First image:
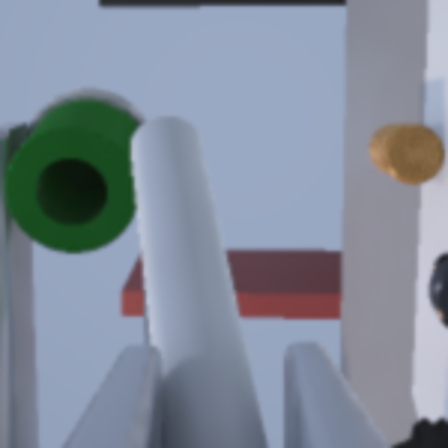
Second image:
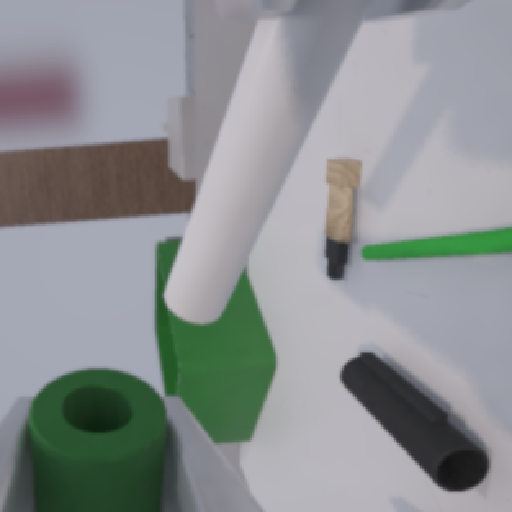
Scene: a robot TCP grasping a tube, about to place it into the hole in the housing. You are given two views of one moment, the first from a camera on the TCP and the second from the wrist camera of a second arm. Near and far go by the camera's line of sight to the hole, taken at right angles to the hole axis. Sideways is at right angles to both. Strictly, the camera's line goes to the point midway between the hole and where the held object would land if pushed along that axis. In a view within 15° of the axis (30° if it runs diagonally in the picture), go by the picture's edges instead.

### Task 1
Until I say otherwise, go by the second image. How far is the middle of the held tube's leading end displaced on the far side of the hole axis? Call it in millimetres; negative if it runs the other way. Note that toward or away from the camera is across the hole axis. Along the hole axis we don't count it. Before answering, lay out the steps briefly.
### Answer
The second image: tip at (193, 300), hole at (98, 407)
The first image: tip at (166, 145), hole at (71, 192)
Let g be the gap along the axis, d the offset away from the second image's camera, and s the offset to the right in the second image
s ≈ 15.5 mm
In the second image it looks 18.3 mm out along the axis: 0.77 g + 0.63 d - 0.08 s = 18.3
In the first image it looks -12.3 mm out along the axis: 0.37 g - 0.87 d - 0.33 s = -12.3
Solving: g = 13.8 mm, d = 14.1 mm
Final answer: 14.1
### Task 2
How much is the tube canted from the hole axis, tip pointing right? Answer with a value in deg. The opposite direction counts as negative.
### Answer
-10
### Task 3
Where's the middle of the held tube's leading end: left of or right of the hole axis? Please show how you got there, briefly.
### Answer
Tip at (193, 300), hole at (98, 407)
Gap along the axis ≈ 13.7 mm
Pushed straight in, it lands at (188, 364)
Its miss has a component of 87.6 px right
Scale that way ≈ 5.64 px/mm
Offset = 87.6 / 5.64 = 15.5 mm
Final answer: right
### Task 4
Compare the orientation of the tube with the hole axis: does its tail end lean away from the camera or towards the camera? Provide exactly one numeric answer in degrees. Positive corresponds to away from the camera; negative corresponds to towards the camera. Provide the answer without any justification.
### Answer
-19
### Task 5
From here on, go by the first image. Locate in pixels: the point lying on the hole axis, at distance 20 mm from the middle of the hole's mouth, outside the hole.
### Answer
(49, 237)
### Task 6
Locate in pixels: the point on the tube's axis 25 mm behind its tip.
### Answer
(184, 260)
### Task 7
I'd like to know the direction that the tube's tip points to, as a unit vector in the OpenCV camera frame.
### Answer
[-0.16, -0.57, 0.81]
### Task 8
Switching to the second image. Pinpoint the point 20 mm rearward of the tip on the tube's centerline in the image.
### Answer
(230, 211)
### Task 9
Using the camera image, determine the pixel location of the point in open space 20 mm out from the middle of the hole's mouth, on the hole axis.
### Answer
(98, 299)
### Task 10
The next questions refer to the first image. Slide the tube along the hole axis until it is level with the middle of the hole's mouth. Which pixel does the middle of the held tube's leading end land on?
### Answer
(170, 122)
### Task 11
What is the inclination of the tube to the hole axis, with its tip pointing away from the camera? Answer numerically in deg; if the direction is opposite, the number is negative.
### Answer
-16
